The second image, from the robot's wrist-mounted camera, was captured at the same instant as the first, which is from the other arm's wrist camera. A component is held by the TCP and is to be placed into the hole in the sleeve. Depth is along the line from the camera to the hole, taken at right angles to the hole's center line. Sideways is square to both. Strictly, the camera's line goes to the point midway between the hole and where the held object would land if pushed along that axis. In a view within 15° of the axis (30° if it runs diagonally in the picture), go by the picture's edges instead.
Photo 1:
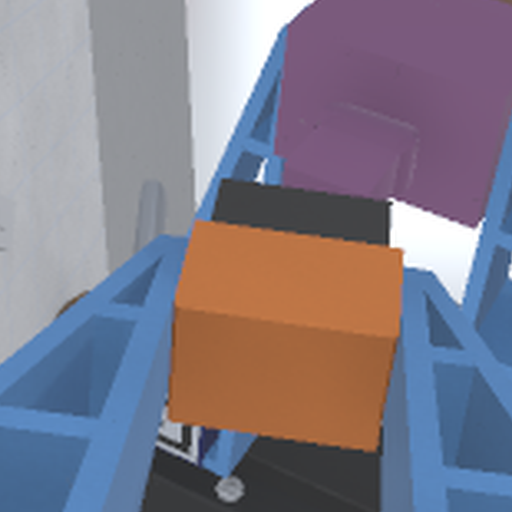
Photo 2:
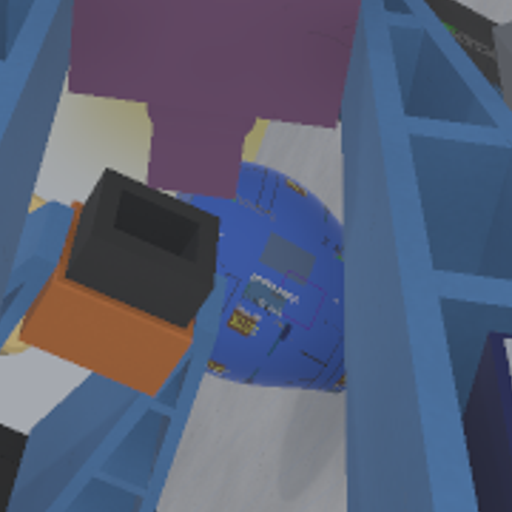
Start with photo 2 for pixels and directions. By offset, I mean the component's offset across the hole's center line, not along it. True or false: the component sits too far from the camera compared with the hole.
False
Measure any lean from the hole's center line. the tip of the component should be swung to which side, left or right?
left
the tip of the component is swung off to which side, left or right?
right
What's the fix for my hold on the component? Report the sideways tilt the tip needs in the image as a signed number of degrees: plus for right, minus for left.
-19°
